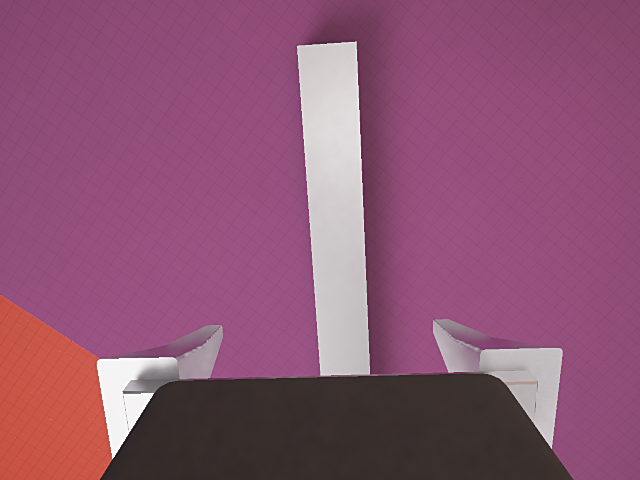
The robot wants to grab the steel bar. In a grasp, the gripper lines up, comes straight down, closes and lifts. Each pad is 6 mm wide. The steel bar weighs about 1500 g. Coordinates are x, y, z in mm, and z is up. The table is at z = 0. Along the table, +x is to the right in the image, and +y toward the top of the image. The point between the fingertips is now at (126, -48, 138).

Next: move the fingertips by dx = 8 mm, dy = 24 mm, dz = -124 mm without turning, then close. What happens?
It swings in the fingers, since they grip too far from its center of mass.
